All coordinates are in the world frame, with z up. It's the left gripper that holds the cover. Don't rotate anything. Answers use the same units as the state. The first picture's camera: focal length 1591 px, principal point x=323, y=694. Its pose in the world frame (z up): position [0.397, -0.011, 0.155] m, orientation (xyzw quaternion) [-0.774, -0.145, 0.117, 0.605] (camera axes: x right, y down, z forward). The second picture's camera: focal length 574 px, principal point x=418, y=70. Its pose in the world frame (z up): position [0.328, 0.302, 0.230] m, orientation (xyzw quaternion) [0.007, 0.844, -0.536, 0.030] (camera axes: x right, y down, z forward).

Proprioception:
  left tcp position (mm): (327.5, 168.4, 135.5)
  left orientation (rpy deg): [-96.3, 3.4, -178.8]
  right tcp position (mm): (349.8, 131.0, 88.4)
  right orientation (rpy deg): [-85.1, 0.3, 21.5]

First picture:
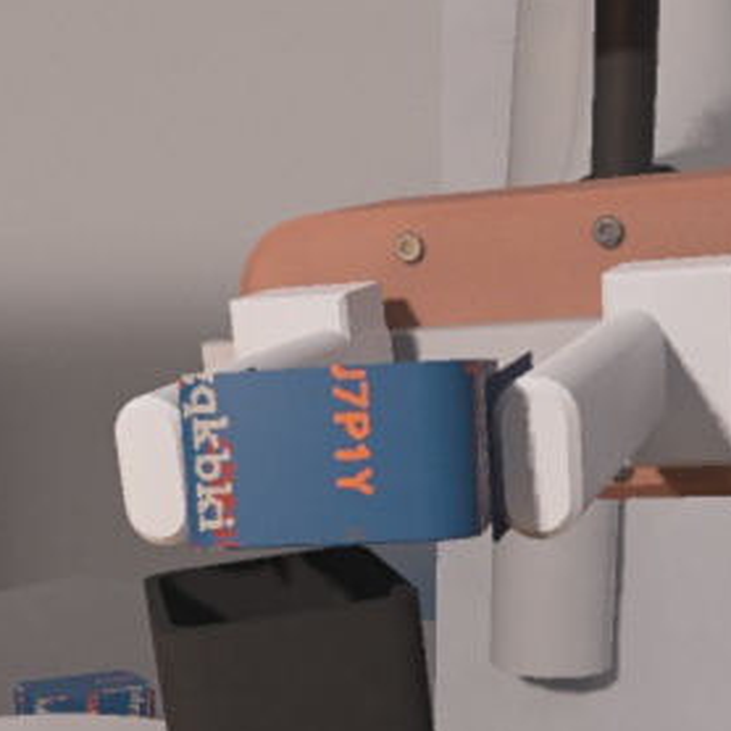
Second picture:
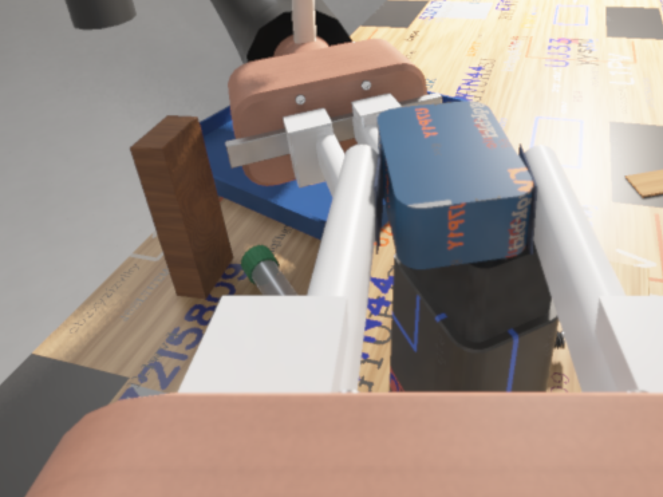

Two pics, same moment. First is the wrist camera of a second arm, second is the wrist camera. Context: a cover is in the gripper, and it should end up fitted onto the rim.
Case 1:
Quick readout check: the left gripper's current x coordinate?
327.5 mm
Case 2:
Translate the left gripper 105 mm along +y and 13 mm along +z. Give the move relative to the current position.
(0.0, 105.0, 13.0)
